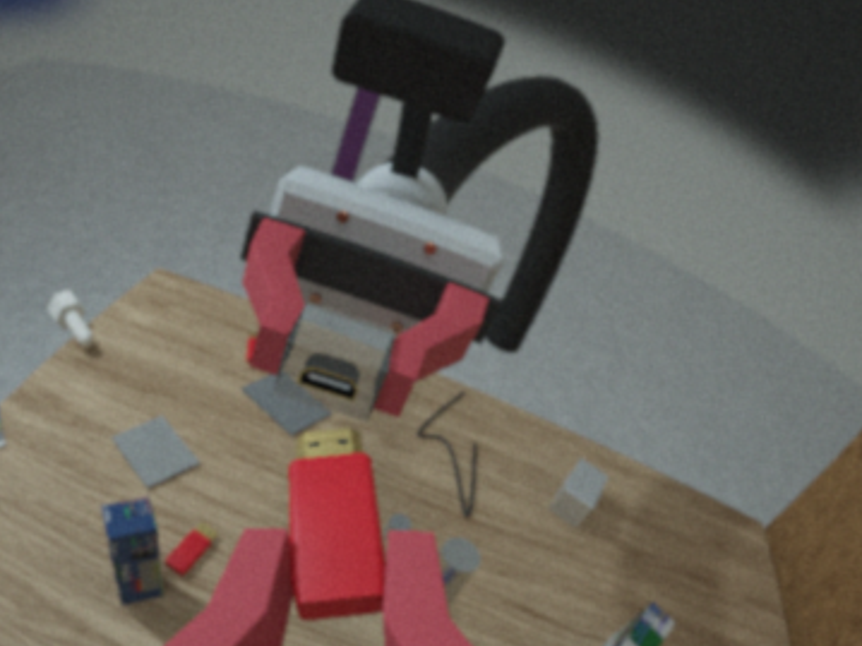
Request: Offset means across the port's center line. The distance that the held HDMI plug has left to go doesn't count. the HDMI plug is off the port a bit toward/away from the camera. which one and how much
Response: toward, 3.5 mm

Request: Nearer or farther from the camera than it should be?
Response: nearer

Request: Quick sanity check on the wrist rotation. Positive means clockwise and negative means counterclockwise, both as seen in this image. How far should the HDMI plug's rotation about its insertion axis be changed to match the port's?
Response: 20°

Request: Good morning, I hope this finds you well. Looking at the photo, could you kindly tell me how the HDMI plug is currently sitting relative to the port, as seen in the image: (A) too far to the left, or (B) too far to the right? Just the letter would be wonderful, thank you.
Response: B

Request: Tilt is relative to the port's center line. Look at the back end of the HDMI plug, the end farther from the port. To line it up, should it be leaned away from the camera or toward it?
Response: Toward it

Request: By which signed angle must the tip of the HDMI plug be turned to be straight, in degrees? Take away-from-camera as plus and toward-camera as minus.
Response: +4°

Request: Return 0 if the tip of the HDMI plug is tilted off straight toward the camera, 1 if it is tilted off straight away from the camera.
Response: 0

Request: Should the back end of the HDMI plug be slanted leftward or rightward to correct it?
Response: It should be slanted leftward.

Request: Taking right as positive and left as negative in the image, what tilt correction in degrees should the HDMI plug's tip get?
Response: 13°

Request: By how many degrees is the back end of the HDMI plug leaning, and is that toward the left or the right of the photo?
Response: 13°, toward the right.
